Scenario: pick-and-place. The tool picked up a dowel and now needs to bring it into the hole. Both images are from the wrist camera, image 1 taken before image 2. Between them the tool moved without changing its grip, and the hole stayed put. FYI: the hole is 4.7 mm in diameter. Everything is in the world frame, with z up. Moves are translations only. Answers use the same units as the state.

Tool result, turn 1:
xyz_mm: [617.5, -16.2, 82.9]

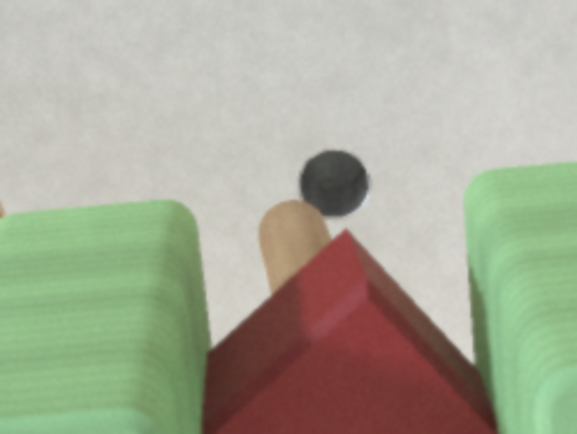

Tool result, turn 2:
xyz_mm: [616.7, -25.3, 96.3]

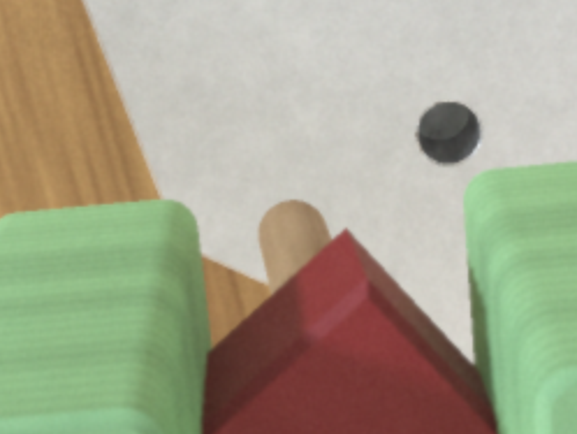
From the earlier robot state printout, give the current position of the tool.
[616.7, -25.3, 96.3]
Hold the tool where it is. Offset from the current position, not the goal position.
[0.0, 0.0, 0.0]
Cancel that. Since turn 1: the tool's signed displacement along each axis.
[-0.8, -9.1, 13.4]
